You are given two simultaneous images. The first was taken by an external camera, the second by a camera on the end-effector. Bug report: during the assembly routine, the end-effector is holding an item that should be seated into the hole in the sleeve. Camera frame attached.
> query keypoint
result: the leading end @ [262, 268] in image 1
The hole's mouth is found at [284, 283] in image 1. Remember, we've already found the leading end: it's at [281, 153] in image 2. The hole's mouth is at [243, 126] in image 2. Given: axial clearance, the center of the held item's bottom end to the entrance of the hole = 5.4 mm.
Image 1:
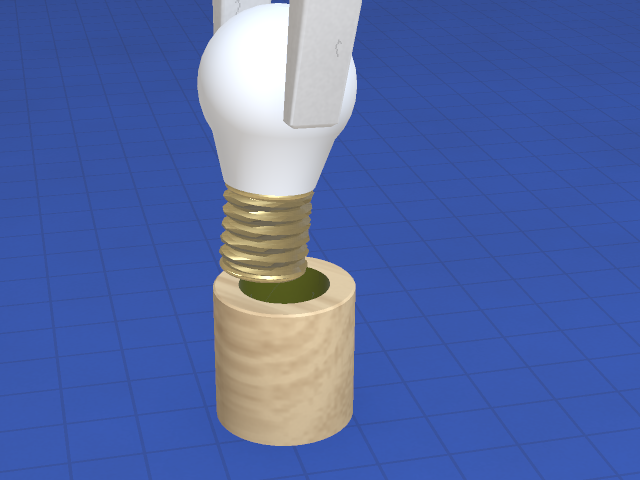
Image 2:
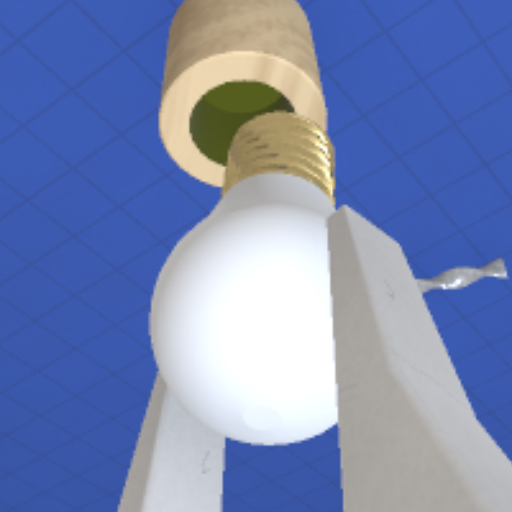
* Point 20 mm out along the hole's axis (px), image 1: [283, 187]
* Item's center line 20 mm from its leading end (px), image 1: [270, 166]
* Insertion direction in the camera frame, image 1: [-0.01, 0.92, 0.39]
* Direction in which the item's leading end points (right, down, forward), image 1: [-0.09, 0.94, 0.32]
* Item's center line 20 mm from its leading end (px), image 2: [275, 235]
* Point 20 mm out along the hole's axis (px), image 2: [246, 206]
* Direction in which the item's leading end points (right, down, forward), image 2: [0.05, -0.55, 0.84]
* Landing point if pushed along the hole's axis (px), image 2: [279, 134]
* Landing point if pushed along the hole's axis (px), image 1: [262, 294]
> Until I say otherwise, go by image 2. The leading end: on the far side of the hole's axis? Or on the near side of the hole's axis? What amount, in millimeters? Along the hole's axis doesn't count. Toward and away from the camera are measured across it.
Far side, 2.1 mm
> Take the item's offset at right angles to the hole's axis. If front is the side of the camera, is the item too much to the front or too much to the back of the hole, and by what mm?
Too much to the back, 2.1 mm.
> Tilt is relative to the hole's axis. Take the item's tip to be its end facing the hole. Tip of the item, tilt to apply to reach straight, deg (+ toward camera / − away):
3°
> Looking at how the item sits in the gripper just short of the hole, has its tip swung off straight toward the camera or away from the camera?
Its tip has swung 3° away from the camera.
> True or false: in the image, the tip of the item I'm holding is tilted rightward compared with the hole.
True
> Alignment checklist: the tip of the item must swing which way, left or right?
left
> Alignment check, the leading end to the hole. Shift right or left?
Left
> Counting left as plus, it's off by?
-5.8 mm
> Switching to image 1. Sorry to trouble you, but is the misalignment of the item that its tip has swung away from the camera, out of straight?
No
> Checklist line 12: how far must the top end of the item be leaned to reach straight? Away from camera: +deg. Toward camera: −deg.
-4°
